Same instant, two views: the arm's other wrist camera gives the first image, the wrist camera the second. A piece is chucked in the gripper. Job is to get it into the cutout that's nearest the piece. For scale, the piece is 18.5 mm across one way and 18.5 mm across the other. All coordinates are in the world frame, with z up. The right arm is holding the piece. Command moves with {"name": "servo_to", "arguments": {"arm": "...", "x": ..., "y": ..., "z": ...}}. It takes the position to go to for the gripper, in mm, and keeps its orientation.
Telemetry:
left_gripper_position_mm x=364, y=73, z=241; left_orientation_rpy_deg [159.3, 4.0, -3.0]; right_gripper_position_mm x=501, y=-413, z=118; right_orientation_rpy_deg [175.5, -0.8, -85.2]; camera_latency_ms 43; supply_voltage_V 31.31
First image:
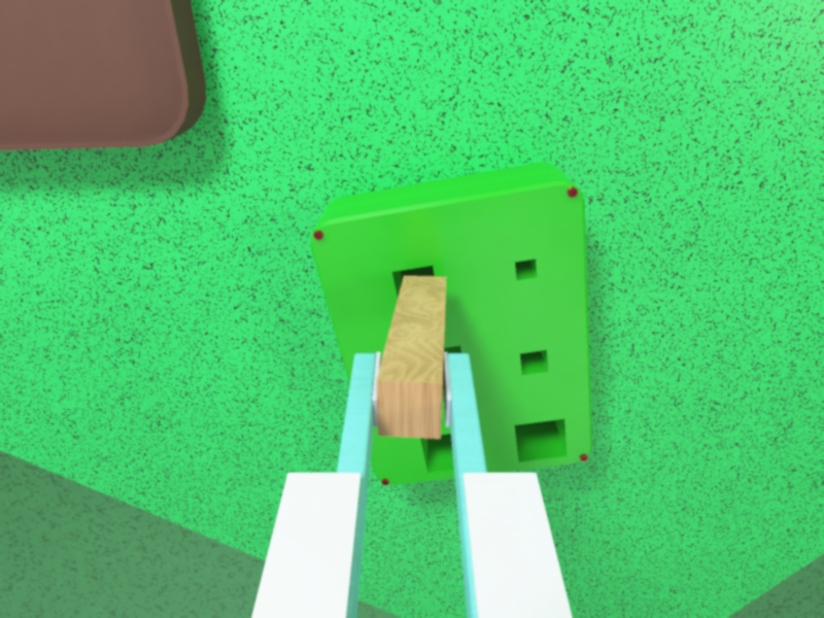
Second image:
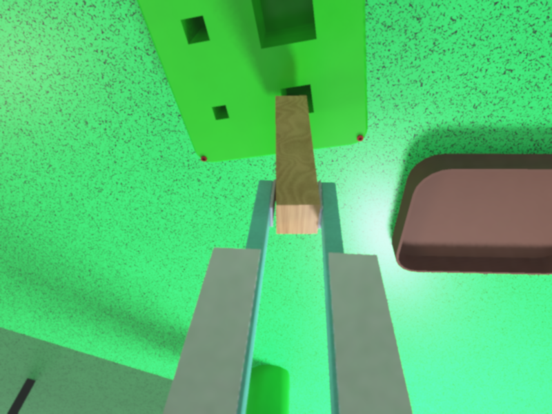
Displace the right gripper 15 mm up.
{"name": "servo_to", "arguments": {"arm": "right", "x": 501, "y": -413, "z": 133}}
